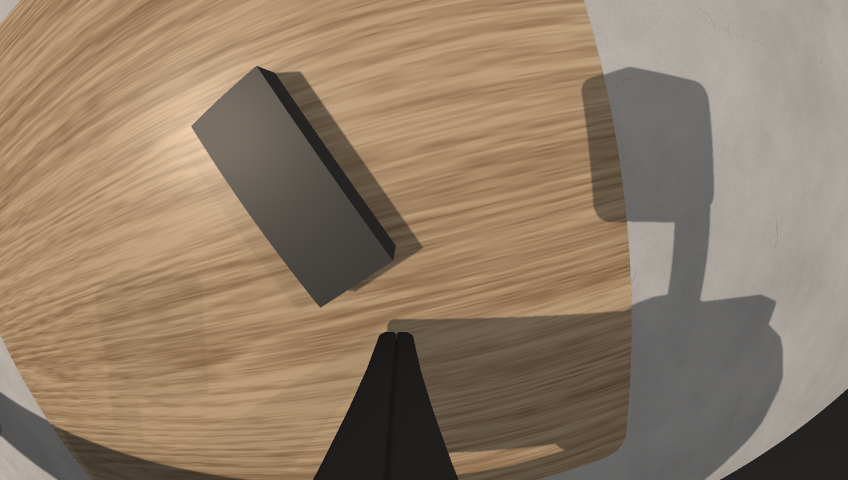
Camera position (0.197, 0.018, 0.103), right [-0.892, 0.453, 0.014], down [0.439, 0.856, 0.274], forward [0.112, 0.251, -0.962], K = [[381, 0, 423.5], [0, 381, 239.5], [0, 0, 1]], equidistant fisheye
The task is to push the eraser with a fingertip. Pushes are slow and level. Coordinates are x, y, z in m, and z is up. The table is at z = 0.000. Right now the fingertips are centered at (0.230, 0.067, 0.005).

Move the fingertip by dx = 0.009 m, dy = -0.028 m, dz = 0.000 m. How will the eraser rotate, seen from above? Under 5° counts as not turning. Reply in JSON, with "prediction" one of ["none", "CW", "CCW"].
{"prediction": "CW"}
